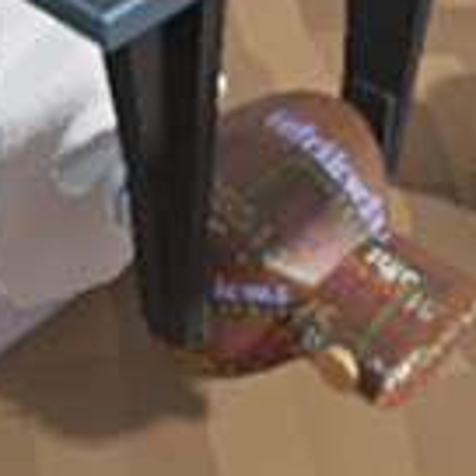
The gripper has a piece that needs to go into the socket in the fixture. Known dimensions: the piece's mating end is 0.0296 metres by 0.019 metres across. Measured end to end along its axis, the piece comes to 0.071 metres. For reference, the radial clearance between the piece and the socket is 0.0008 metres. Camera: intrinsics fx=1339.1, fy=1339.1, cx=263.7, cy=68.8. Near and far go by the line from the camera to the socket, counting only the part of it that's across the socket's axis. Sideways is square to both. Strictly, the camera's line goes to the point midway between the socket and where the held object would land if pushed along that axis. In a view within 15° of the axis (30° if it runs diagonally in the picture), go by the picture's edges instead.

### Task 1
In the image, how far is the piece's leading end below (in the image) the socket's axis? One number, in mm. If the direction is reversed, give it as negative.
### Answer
0

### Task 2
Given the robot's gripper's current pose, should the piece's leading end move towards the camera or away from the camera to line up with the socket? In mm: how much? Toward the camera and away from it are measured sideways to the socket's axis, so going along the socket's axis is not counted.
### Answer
0 mm

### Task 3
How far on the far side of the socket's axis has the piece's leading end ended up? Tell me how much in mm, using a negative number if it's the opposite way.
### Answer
0

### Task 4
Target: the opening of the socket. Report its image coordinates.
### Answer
[113, 134]

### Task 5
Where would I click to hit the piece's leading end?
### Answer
[153, 162]

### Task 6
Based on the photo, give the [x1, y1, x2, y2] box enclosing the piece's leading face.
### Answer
[103, 110, 200, 214]

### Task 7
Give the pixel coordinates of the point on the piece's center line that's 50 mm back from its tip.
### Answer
[341, 286]

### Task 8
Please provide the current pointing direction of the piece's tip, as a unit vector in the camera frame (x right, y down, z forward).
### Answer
[-0.75, -0.43, 0.50]

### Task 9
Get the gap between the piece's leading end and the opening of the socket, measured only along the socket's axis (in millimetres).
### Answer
12 mm

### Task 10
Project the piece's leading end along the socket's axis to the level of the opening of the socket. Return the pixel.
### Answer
[112, 135]

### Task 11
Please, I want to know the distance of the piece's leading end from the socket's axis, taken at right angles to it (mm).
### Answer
0 mm
